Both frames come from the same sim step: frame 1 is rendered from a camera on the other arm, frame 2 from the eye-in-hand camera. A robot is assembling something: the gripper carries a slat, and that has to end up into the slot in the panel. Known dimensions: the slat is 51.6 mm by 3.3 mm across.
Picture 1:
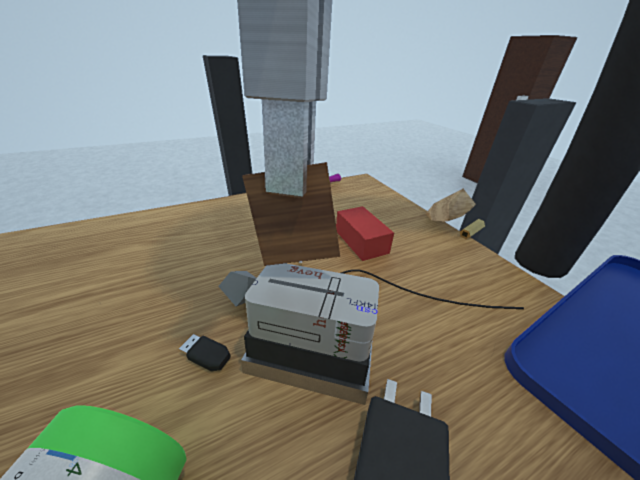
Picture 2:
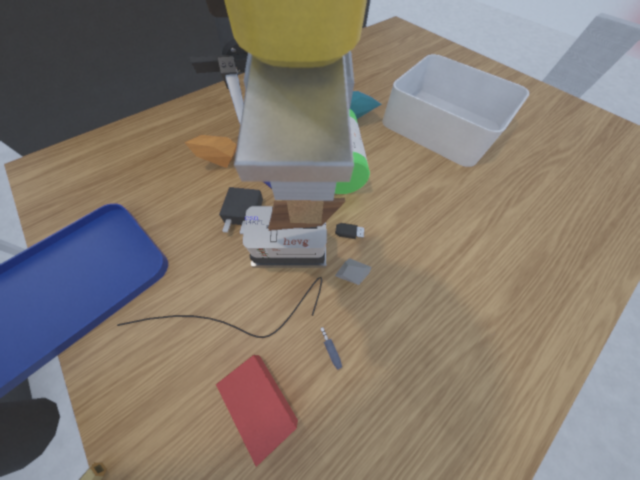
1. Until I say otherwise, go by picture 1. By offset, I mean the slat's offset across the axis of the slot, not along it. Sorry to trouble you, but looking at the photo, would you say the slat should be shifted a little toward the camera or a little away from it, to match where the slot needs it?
toward
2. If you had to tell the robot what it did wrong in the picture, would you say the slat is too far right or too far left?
I'd say it's too far left.
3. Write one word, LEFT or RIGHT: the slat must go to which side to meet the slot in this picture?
RIGHT
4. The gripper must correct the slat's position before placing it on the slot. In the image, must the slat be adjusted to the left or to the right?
To the right
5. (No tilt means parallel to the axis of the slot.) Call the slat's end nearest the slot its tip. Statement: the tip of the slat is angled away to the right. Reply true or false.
true
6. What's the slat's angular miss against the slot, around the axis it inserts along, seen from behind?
10.5 degrees counterclockwise
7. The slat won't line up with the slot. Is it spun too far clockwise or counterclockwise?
It's spun 10.5° too far counterclockwise.
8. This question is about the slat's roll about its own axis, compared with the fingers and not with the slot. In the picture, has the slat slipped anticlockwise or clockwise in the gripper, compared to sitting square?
anticlockwise
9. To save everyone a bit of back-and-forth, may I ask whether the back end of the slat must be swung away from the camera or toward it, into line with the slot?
Toward
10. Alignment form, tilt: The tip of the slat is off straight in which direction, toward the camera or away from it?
The tip is off straight by 10.8° toward the camera.
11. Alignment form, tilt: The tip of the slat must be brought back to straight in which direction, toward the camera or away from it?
The tip must be brought back 10.8° away from the camera.
